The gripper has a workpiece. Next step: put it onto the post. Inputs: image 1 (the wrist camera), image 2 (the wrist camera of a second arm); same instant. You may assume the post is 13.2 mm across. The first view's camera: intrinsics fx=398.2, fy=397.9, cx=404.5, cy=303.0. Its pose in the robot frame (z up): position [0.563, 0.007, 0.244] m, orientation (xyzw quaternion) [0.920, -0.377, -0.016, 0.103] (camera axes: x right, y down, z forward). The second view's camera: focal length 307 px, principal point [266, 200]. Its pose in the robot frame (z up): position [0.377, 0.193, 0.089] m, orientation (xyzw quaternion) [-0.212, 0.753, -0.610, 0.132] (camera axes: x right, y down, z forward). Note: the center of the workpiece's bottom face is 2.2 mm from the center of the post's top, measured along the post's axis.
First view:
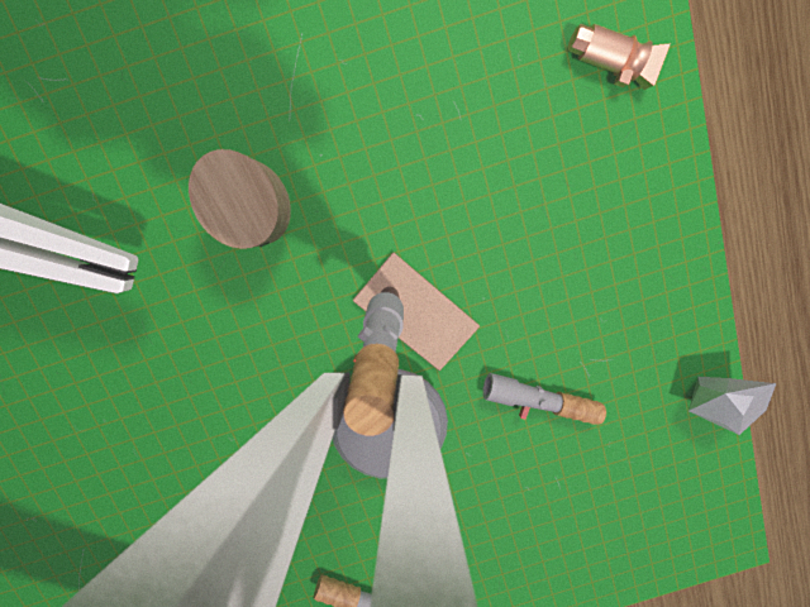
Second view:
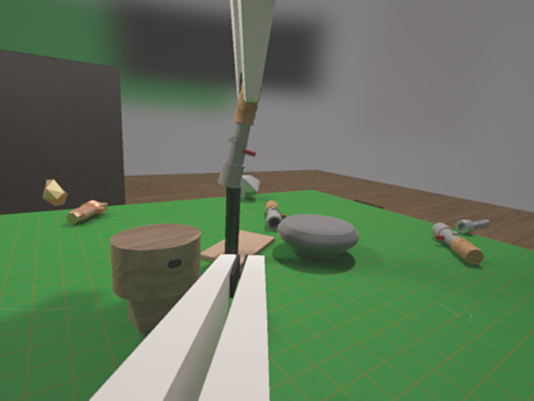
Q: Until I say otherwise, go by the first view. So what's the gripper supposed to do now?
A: Swing the workpiece's tail end 4° to the right and 11° toward the top of the picture, pivoting on its leading end. Shift the workpiece 3 mm to the right and 5 mm toward the bottom of the picture. Then slide it straight on.
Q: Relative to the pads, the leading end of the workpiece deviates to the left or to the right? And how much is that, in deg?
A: 1° left
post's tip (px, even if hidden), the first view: [390, 317]
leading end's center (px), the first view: [385, 309]
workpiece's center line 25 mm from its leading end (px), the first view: [382, 330]
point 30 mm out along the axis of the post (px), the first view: [391, 333]
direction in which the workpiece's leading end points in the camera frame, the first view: [0.02, -0.38, 0.93]
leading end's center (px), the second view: [228, 185]
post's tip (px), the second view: [233, 186]
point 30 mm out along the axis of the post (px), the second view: [235, 152]
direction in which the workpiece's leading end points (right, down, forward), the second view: [-0.25, 0.94, 0.22]
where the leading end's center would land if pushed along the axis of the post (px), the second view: [228, 187]
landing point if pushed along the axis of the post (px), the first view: [385, 308]
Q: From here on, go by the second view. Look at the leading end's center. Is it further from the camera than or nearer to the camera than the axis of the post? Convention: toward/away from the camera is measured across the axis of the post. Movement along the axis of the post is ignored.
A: nearer
